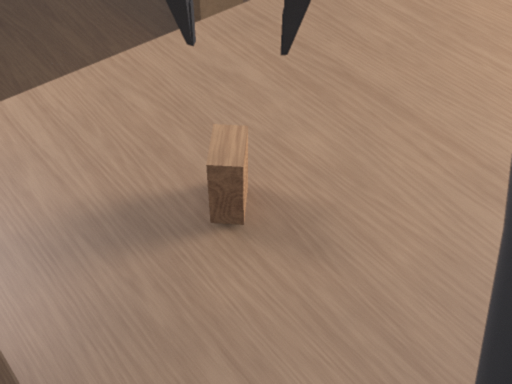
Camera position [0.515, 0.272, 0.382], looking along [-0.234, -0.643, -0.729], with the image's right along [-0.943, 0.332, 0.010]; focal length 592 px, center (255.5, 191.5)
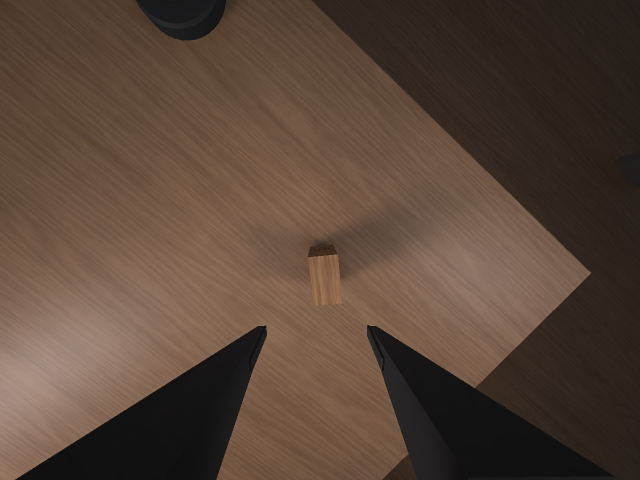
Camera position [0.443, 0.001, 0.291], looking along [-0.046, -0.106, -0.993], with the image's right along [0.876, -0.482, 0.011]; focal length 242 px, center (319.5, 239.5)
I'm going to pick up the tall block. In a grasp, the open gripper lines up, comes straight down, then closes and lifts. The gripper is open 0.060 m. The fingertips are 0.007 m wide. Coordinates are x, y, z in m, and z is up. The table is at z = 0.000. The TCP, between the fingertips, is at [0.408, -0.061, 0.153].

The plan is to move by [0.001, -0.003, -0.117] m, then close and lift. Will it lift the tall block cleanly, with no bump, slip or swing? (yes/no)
yes

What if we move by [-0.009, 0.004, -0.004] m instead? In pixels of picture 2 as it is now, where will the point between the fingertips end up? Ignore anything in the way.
[300, 328]

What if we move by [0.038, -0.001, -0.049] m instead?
[360, 278]

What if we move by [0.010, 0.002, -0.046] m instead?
[327, 293]

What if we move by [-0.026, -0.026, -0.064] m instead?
[305, 332]
